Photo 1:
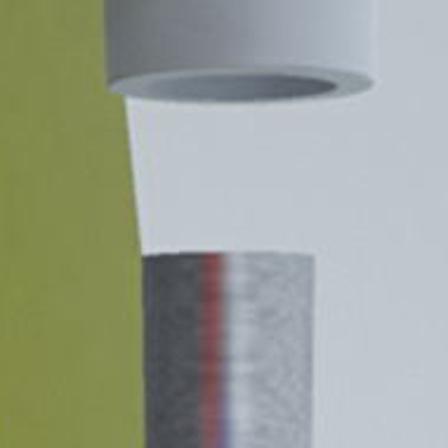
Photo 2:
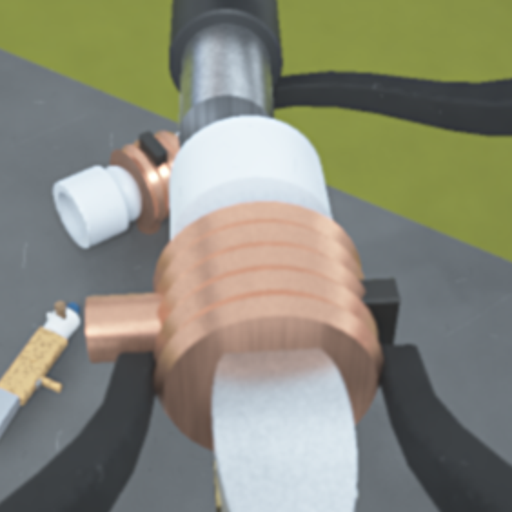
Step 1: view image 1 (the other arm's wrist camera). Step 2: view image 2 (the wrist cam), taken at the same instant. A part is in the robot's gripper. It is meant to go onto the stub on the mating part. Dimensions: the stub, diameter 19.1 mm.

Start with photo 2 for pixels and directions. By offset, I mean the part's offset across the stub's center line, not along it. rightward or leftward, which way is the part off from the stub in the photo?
rightward

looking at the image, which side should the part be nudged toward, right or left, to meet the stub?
left

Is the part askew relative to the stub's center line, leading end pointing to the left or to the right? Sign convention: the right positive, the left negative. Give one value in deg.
-3

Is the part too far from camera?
No
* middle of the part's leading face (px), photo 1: (240, 88)
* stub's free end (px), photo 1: (228, 256)
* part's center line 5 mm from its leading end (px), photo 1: (240, 35)
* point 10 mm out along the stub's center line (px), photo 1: (228, 159)
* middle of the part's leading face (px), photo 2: (245, 182)
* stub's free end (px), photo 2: (227, 138)
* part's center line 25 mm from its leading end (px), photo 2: (256, 271)
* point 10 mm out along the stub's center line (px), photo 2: (227, 168)
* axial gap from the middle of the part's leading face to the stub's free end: 17 mm
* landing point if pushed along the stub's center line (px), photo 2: (243, 132)
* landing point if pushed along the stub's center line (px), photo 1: (240, 254)

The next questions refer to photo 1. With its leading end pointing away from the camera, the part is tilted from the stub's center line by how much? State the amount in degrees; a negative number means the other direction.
3

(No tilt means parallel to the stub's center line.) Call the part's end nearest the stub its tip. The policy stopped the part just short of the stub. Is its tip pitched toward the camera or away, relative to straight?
Its tip is pitched away from the camera.
